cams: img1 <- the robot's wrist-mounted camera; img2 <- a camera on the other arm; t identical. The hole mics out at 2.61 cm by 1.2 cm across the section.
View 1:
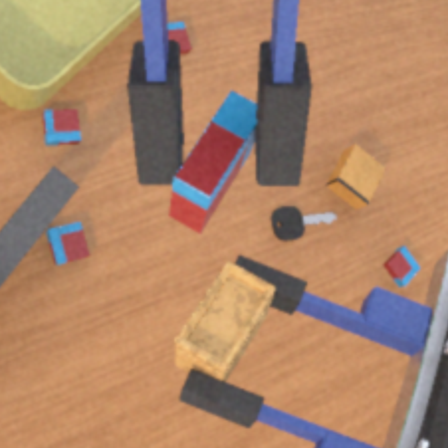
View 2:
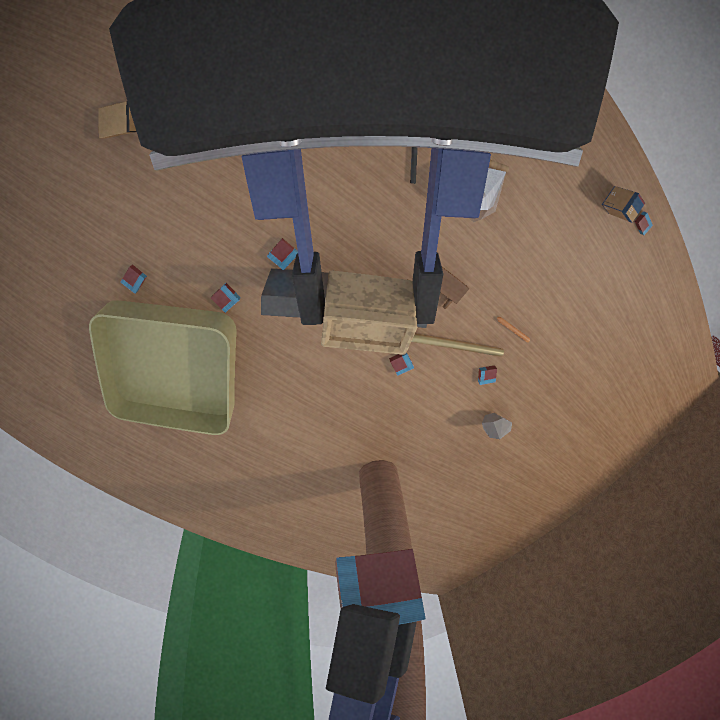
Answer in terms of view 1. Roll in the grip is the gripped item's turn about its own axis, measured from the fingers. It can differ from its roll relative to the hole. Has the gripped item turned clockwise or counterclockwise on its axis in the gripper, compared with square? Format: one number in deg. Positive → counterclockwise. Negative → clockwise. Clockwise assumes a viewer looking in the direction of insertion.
-29.1

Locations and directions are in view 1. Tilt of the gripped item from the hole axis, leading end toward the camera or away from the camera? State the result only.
away

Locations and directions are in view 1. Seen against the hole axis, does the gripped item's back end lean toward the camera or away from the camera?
toward

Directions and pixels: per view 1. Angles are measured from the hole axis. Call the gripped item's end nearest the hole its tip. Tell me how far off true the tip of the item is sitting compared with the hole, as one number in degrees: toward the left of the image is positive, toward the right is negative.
4.1°

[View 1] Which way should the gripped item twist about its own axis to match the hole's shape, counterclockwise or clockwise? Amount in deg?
clockwise, 1.7°

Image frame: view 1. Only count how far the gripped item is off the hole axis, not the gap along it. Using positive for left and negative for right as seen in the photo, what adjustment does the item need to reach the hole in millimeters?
-8.2 mm

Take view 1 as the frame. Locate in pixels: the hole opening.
[226, 313]

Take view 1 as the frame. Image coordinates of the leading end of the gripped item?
[210, 184]

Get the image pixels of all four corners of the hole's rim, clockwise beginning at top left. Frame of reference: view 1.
[230, 270], [264, 289], [221, 358], [186, 338]

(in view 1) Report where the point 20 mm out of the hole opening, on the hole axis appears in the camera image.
[231, 286]

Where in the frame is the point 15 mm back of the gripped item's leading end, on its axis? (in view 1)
[217, 155]

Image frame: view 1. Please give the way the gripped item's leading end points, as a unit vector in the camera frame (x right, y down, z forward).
[-0.07, 0.30, 0.95]

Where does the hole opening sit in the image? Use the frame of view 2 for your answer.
[367, 337]

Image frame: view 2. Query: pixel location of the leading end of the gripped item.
[373, 555]

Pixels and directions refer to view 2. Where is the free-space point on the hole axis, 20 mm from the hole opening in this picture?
[367, 387]

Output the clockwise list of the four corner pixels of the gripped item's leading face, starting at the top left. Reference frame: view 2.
[336, 557], [412, 548], [406, 553], [334, 561]

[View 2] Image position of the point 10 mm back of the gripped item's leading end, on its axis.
[378, 588]

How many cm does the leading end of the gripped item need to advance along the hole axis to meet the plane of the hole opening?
7.12 cm

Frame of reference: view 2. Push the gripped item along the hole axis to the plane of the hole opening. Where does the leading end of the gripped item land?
[374, 350]

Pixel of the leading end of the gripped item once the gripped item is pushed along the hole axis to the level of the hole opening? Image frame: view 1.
[199, 311]
